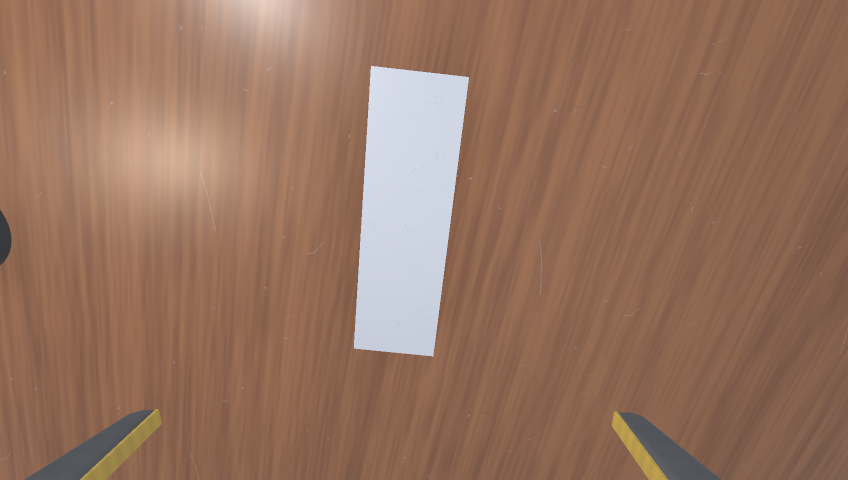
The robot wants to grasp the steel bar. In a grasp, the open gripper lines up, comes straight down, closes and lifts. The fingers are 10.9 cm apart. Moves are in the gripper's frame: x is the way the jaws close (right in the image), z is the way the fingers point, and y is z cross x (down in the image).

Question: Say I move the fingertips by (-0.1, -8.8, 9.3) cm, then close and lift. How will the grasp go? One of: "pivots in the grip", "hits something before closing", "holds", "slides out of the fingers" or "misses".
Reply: pivots in the grip
